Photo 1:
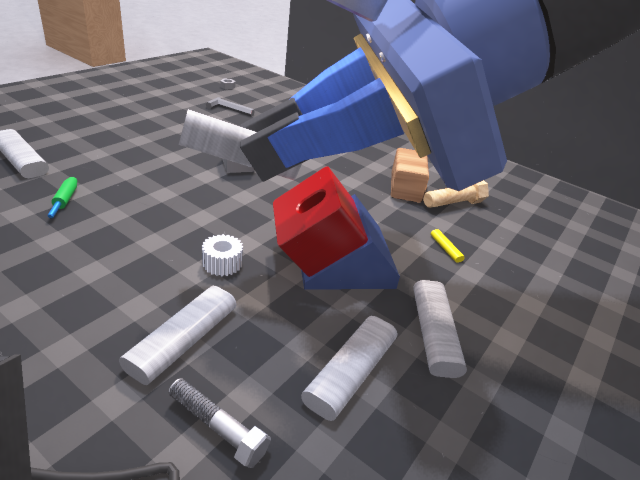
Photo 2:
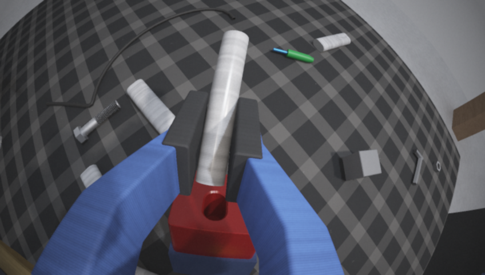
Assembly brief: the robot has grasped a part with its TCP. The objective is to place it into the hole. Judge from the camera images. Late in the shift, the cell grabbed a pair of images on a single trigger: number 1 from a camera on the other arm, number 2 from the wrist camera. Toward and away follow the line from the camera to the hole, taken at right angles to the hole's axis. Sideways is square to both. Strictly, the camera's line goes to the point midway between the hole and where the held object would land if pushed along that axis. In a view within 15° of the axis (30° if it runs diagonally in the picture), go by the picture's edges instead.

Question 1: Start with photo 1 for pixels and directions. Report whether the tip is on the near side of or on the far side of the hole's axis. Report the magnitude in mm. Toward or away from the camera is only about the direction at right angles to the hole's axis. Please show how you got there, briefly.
Photo 1: tip at (298, 164), hole at (310, 201)
Photo 2: tip at (210, 180), hole at (215, 204)
Let g be the gap along the axis, d the offset away from photo 1's camera, and s the offset to the right in photo 1
s ≈ 8.7 mm
In photo 1 it looks 21.8 mm out along the axis: 0.87 g + 0.5 d - 0.01 s = 21.8
In photo 2 it looks -3.7 mm across the axis (right is positive): 0.97 d + 0.25 s = -3.7
Solving: g = 28.6 mm, d = -6.1 mm
=> Near side, 6.1 mm

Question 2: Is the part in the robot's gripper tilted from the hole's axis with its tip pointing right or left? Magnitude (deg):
Right, 32°

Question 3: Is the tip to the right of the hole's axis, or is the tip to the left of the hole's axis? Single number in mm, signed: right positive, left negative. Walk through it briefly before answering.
Tip at (298, 164), hole at (310, 201)
Gap along the axis ≈ 28.7 mm
Pushed straight in, it lands at (324, 196)
Its miss has a component of 13.5 px right
Scale that way ≈ 1.55 px/mm
Offset = 13.5 / 1.55 = 8.7 mm
=> +8.7
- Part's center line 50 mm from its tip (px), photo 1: (218, 138)
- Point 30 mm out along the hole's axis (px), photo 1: (283, 168)
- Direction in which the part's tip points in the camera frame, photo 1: [0.92, 0.25, 0.31]
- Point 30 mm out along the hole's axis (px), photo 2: (220, 166)
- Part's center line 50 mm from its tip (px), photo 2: (228, 76)
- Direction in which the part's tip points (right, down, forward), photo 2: [-0.16, 0.98, -0.07]
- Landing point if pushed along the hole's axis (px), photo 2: (207, 217)

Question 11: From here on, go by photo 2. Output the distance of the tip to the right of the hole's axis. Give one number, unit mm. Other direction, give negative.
-3.9

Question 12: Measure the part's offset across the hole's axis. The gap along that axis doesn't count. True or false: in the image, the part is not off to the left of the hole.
False

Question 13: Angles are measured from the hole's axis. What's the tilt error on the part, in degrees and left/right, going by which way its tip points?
2° left
